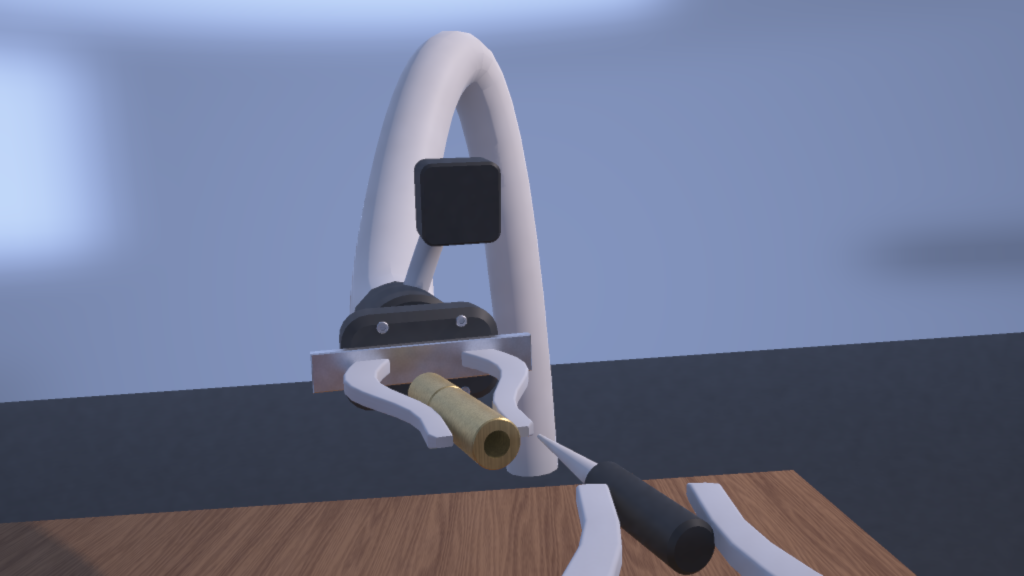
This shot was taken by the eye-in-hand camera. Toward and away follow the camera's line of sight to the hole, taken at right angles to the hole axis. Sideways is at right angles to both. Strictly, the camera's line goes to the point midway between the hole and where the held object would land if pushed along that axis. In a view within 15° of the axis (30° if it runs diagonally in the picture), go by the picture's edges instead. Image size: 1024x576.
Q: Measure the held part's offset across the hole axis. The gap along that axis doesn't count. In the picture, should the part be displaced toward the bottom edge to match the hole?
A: Yes

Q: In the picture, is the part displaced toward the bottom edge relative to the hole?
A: No

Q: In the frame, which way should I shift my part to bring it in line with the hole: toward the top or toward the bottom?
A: bottom

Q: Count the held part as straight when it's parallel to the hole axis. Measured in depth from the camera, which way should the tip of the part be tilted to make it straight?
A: Toward the camera

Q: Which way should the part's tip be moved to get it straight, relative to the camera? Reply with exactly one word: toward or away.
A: toward

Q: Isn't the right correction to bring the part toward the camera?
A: Yes

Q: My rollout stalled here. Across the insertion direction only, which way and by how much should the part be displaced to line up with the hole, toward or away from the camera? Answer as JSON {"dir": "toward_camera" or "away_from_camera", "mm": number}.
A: {"dir": "toward_camera", "mm": 8.9}

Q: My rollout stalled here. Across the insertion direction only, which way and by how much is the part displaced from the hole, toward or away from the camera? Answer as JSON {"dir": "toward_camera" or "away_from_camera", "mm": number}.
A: {"dir": "away_from_camera", "mm": 8.9}
